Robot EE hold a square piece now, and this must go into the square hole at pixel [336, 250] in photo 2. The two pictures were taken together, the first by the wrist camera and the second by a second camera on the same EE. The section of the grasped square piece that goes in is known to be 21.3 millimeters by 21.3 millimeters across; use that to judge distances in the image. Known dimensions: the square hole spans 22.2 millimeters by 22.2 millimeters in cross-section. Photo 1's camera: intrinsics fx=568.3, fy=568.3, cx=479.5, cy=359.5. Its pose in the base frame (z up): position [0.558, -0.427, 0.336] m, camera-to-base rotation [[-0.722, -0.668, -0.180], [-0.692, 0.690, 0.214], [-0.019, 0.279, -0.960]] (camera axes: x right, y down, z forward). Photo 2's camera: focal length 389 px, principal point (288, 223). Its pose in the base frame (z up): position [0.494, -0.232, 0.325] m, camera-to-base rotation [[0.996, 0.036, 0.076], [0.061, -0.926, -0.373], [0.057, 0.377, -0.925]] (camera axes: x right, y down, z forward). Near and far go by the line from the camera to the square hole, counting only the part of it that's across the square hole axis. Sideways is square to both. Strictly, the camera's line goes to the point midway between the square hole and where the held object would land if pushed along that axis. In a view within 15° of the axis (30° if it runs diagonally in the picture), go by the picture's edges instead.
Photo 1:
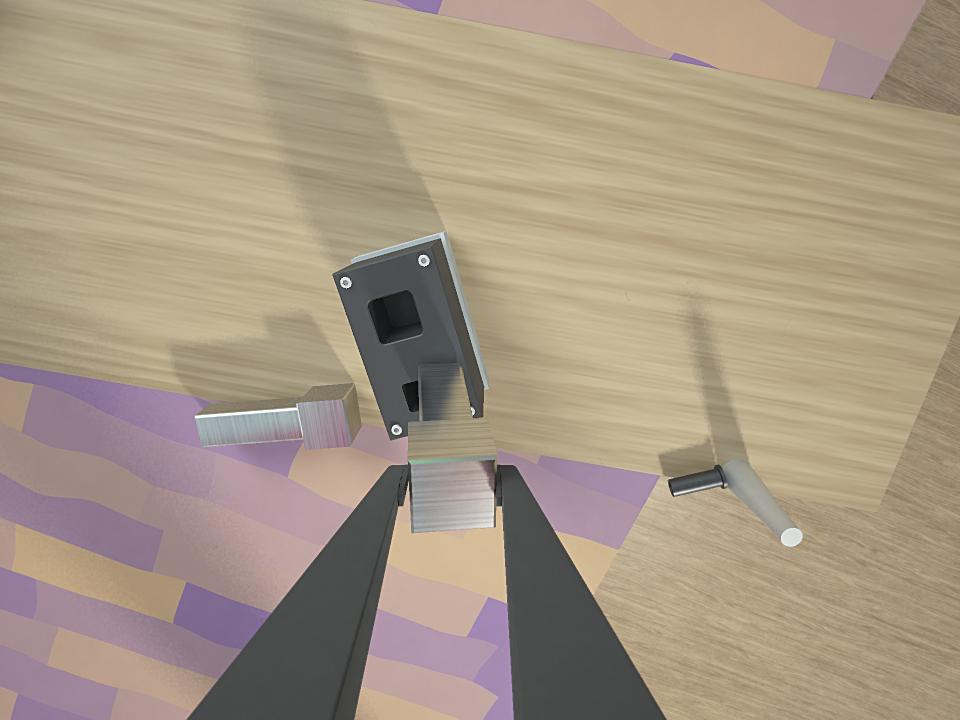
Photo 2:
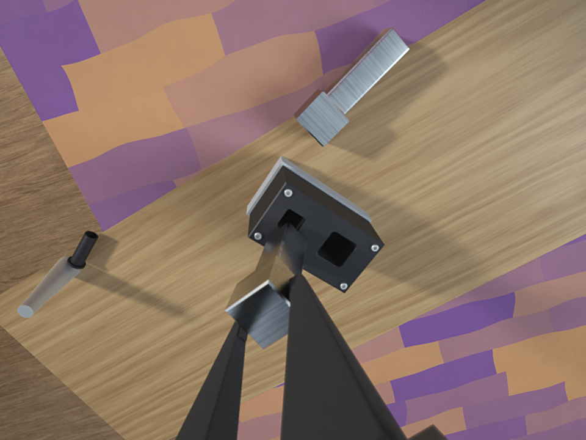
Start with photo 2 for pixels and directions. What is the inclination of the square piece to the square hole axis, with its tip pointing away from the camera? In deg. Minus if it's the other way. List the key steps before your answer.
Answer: Tip at (287, 240)
50 mm back along its center line: (277, 275)
If it were straight, that would be at (292, 275)
The difference has a component of 3.3 px nearer to the camera
At about 1.48 px/mm, that's 3.3 / 1.48 = 2.2 mm
Its back end leans asin(2.2 / 50) = 3° that way, so its tip points further from the camera
=> +3
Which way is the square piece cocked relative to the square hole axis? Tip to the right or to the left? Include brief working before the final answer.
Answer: Tip at (287, 240)
50 mm back along its center line: (277, 275)
If it were straight, that would be at (292, 275)
The difference has a component of 14.0 px to the left
At about 1.67 px/mm, that's 14.0 / 1.67 = 8.4 mm
Its back end leans asin(8.4 / 50) = 10° that way, so its tip points to the right
=> right
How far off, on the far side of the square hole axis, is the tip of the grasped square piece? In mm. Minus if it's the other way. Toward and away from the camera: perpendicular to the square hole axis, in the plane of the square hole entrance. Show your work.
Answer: Photo 2: tip at (287, 240), square hole at (336, 250)
Photo 1: tip at (440, 383), square hole at (395, 318)
Let g be the gap along the axis, d the offset away from photo 2's camera, and s the offset to the right in photo 2
s ≈ -32.8 mm
In photo 2 it looks -18.8 mm out along the axis: 0.47 g + 0.88 d + 0.11 s = -18.8
In photo 1 it looks 11.8 mm out along the axis: 0.26 g - 0.94 d + 0.22 s = 11.8
Solving: g = 3.7 mm, d = -19.2 mm
=> -19.2
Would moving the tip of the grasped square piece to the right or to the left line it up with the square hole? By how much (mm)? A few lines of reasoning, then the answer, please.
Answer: Tip at (287, 240), square hole at (336, 250)
Gap along the axis ≈ 3.6 mm
Pushed straight in, it lands at (287, 238)
Its miss has a component of 45.0 px to the left
Scale that way ≈ 1.37 px/mm
Offset = 45.0 / 1.37 = 32.8 mm
=> right, 32.8 mm
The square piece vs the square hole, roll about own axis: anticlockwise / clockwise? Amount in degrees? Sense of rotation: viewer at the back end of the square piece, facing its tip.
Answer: clockwise, 16 degrees
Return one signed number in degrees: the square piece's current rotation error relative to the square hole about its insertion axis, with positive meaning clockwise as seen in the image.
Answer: 16
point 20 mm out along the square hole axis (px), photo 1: (388, 327)
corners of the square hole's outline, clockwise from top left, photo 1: (365, 302), (410, 289), (424, 333), (380, 345)
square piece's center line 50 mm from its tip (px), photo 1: (446, 434)
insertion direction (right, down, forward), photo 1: [0.02, -0.28, 0.96]
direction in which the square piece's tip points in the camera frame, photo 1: [-0.11, -0.38, 0.92]
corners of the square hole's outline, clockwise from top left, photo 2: (333, 230), (357, 245), (339, 268), (315, 254)
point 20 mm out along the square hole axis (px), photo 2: (341, 262)
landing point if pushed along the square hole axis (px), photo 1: (440, 381)
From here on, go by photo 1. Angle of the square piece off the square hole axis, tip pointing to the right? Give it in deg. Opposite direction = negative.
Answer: -10
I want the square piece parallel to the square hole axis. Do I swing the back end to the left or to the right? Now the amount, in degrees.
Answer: left, 10 degrees
